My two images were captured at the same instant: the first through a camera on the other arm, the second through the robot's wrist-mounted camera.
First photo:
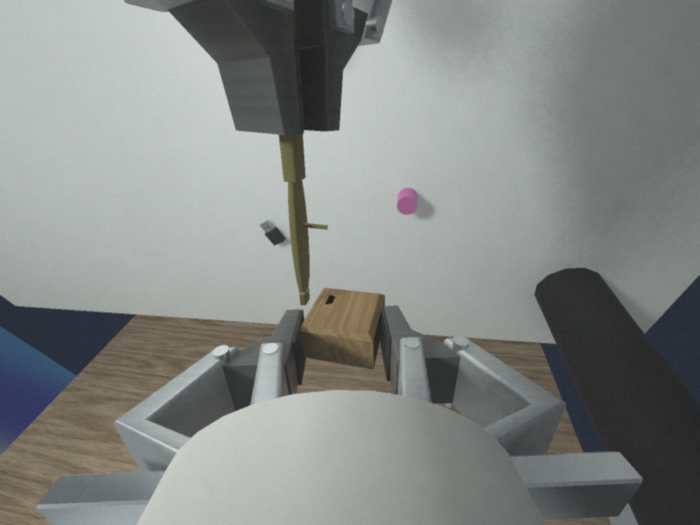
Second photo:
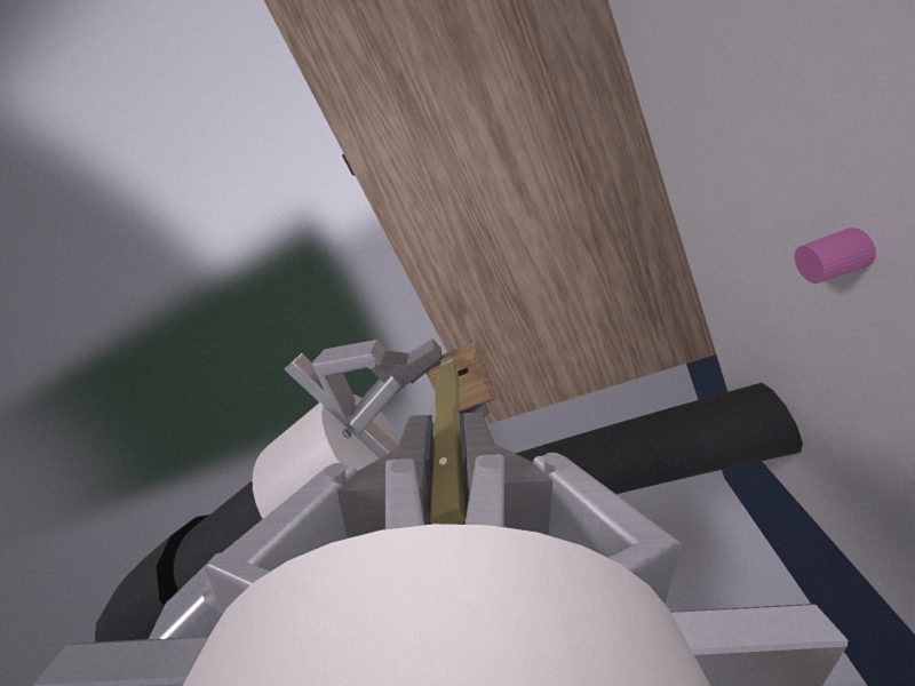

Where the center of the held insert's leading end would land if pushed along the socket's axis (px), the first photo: (305, 303)
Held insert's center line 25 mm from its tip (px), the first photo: (300, 245)
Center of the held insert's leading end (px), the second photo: (447, 359)
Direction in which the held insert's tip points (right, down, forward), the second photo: [-0.03, -0.38, 0.93]

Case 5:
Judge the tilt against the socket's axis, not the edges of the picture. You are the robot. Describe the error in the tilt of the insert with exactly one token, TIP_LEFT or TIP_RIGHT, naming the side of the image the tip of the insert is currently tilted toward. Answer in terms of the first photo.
TIP_LEFT

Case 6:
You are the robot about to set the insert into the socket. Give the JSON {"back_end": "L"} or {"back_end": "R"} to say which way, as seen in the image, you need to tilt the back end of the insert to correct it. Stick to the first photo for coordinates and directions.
{"back_end": "L"}
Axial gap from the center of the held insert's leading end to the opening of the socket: 0.9 mm
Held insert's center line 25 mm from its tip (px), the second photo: (447, 385)
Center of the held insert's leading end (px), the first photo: (305, 301)
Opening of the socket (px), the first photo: (330, 299)
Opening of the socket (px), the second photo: (462, 372)
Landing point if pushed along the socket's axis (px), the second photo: (447, 358)
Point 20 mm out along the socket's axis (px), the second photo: (462, 391)
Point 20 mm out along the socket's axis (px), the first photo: (325, 256)
